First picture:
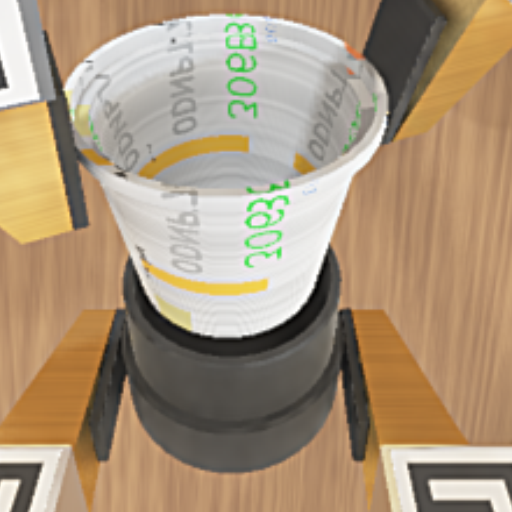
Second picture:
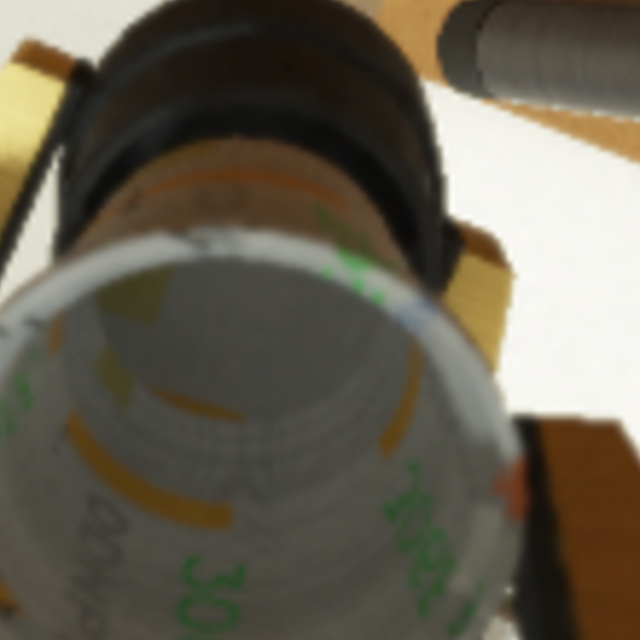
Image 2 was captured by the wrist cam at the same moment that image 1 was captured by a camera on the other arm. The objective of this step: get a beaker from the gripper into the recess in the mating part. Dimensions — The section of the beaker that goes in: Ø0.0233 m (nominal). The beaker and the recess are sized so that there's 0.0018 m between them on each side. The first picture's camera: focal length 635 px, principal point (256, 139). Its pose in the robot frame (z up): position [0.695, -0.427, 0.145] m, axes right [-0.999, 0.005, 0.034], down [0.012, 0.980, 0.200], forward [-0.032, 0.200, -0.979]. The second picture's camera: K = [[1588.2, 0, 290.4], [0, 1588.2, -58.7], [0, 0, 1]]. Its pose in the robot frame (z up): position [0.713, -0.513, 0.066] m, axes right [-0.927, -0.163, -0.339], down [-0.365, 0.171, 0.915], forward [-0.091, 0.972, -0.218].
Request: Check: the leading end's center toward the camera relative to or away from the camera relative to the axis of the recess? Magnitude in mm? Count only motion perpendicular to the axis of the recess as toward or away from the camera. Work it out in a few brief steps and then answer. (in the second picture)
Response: The second picture: leading end at (240, 285), recess at (246, 273)
The first picture: leading end at (229, 262), recess at (232, 269)
Let g be the gap along the axis, d the offset away from the second picture's camera, and s the offset to the right in the second picture
s ≈ -0.4 mm
In the second picture it looks 0.9 mm out along the axis: 0.44 g + 0.9 d = 0.9
In the first picture it looks 1.0 mm out along the axis: 0.65 g - 0.72 d + 0.23 s = 1.0
Solving: g = 1.8 mm, d = 0.1 mm
Answer: away, 0.1 mm
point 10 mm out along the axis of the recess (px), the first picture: (231, 217)
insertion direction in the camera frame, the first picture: [-0.01, 0.79, 0.61]
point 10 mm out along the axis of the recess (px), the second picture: (242, 339)
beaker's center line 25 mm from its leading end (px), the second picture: (225, 480)
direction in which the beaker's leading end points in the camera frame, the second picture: [0.00, -0.25, 0.97]
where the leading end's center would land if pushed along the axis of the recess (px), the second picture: (241, 274)
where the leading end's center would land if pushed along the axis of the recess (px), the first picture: (229, 271)
